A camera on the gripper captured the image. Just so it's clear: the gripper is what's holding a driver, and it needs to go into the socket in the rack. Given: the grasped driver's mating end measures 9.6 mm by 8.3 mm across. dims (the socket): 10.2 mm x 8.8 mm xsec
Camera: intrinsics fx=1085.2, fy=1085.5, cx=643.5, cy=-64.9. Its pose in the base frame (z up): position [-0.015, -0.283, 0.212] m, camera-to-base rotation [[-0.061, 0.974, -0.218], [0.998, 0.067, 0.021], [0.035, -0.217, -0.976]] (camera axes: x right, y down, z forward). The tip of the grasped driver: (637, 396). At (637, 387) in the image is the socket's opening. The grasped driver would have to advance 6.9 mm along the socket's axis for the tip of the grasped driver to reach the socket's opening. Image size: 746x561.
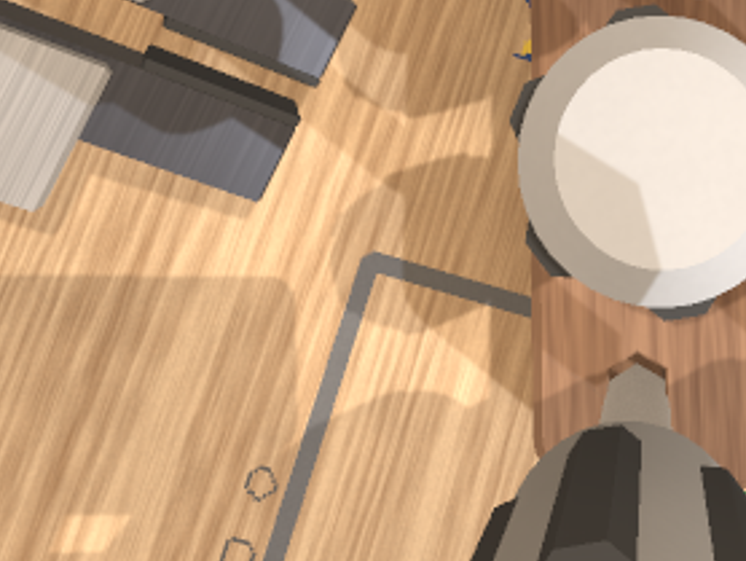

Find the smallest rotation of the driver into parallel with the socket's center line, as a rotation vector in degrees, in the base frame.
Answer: [-2, -1, 0]

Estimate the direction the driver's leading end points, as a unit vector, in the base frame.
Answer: [-0.02, 0.04, -1.00]
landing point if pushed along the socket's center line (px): (636, 387)

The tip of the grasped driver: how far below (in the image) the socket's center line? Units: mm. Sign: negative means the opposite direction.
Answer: 0
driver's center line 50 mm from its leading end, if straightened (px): (651, 490)

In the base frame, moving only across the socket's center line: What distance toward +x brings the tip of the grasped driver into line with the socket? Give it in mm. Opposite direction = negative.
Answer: 0

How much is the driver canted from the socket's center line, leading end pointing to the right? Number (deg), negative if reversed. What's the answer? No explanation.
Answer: 2
